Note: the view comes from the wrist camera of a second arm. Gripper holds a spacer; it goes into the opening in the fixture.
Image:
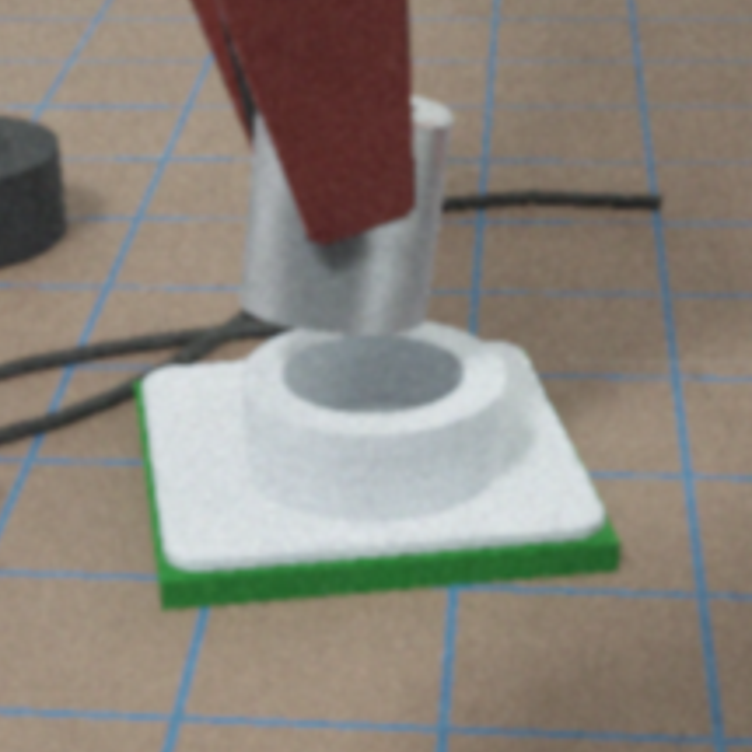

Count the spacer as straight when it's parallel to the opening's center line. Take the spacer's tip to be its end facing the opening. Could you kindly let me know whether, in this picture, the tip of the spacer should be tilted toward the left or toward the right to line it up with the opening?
The tip should be tilted toward the right.

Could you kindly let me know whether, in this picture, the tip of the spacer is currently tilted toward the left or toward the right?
The tip is tilted toward the left.

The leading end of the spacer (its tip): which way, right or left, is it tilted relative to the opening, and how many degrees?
Left, 7°

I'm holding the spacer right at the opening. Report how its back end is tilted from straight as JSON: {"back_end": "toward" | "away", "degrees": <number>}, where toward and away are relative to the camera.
{"back_end": "away", "degrees": 9}

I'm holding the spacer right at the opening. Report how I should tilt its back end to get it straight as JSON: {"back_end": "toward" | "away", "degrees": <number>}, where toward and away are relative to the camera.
{"back_end": "toward", "degrees": 9}

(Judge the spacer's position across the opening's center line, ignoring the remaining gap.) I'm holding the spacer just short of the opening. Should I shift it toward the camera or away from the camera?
I should shift it away from the camera.

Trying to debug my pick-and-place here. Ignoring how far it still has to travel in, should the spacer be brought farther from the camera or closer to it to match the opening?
Farther

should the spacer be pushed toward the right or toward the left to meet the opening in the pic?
toward the right
